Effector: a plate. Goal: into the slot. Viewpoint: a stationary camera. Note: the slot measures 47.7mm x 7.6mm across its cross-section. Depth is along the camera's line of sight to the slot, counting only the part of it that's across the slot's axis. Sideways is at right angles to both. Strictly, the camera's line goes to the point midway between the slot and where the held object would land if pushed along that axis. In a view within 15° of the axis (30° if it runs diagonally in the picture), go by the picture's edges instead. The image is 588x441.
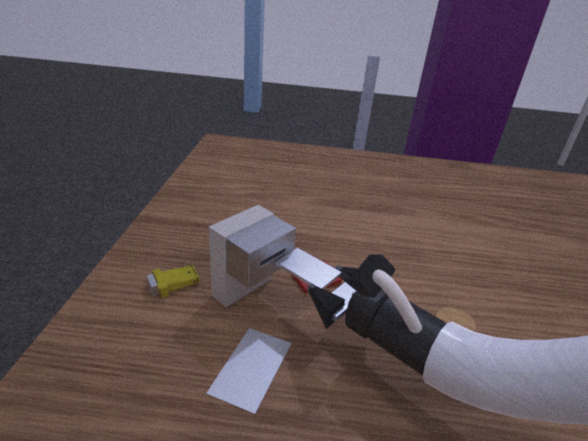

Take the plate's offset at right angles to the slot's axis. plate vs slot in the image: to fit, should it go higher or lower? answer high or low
low

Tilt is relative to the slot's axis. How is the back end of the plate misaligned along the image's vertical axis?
Tilted up

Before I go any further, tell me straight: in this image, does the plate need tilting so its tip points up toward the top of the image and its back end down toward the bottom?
Yes

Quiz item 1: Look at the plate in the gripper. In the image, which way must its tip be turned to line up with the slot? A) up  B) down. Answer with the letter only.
A

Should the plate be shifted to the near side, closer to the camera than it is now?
Yes

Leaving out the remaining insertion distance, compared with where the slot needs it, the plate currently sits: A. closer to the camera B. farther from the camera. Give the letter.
B
